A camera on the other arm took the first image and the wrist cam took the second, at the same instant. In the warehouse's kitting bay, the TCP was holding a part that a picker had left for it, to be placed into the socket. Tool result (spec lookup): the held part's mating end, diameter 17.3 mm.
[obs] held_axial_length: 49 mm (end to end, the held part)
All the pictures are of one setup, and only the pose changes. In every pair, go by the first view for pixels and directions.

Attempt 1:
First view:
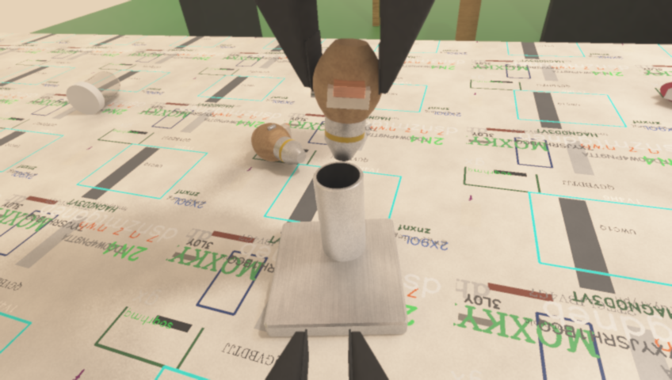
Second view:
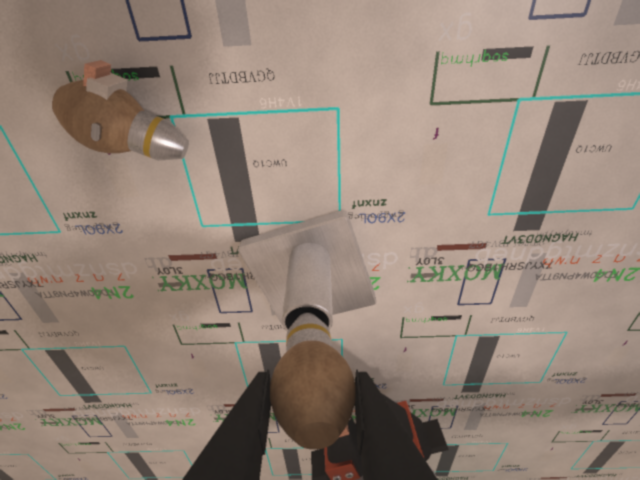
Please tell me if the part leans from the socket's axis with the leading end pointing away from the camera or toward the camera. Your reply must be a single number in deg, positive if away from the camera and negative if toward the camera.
-4
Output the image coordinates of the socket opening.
[338, 175]
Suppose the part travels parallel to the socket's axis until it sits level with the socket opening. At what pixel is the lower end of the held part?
[343, 166]

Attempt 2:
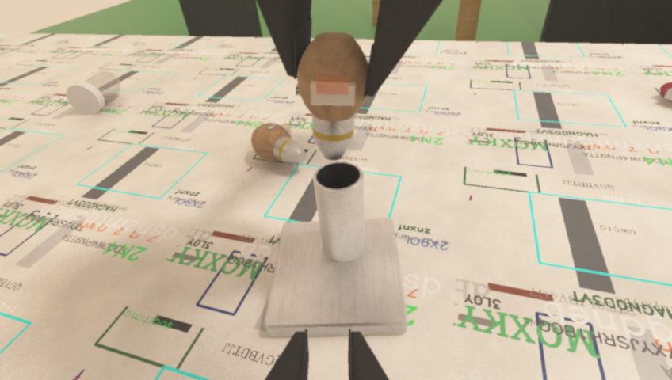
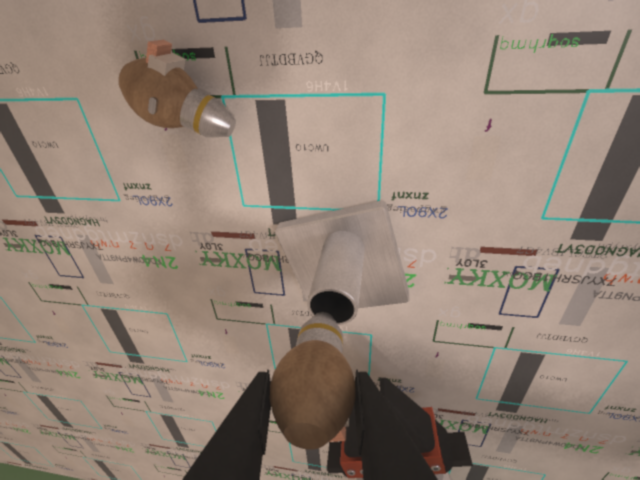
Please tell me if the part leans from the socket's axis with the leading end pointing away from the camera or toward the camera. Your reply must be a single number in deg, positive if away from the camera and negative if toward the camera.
-4
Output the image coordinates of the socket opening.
[338, 175]
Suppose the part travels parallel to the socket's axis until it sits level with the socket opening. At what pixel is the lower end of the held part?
[334, 172]

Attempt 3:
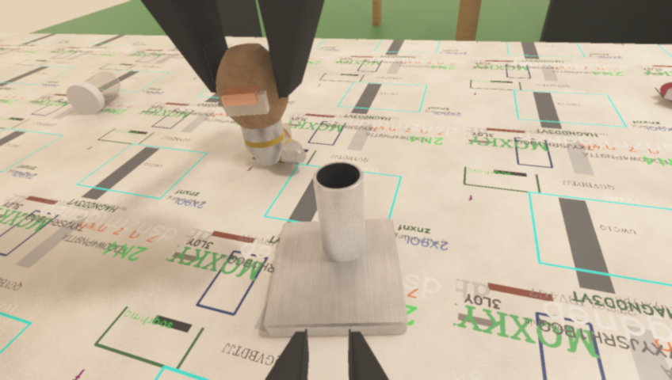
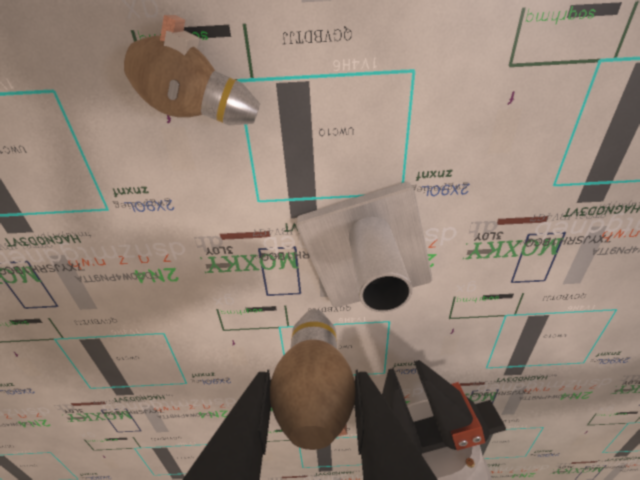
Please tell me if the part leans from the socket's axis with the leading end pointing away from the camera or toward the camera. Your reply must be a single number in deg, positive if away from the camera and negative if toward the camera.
-3
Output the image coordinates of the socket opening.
[338, 175]
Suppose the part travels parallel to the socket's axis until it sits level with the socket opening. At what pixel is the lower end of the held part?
[272, 172]
